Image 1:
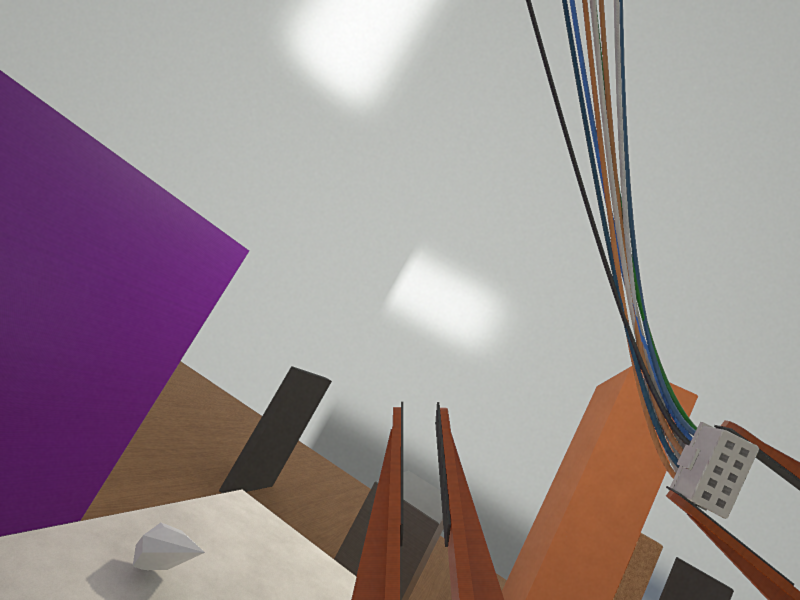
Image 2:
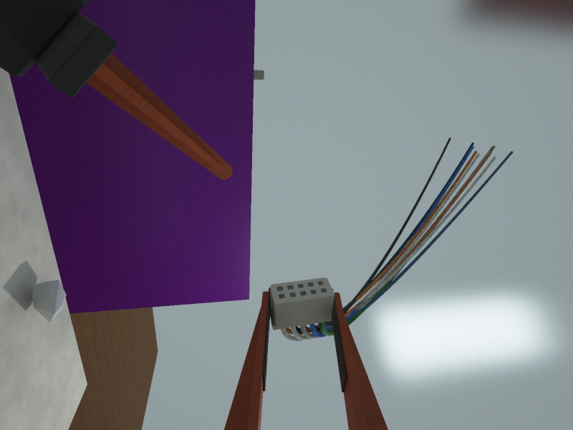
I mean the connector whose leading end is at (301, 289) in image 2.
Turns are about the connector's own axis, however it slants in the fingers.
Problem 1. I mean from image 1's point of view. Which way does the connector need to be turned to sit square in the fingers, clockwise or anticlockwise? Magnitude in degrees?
12 degrees clockwise
